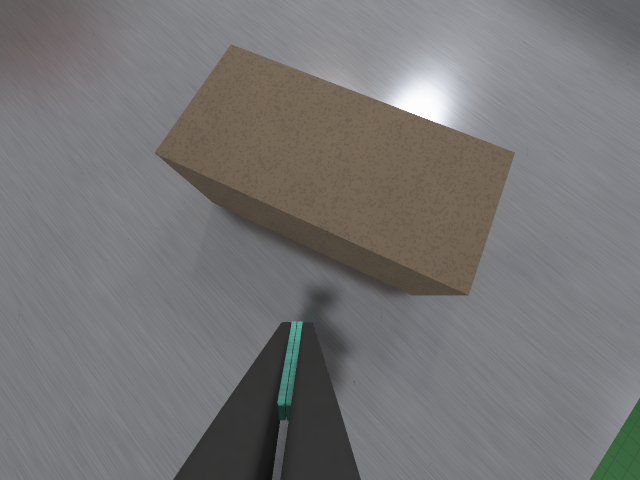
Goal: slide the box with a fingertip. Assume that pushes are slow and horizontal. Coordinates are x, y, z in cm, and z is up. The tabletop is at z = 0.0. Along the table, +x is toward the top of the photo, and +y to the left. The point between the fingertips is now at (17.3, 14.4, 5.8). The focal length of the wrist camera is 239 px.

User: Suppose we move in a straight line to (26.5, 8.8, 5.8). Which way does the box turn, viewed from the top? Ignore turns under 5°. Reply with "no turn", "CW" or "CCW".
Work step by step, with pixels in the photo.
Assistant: The push goes from (297, 327) to (412, 134).
In the photo, it goes mostly up.
The center of mass is at (331, 183). Projected to the push's height, it's at (333, 158).
The push's line passes right of the center of mass.
Pushing up, right of the center of mass, turns it counterclockwise.
Answer: CCW
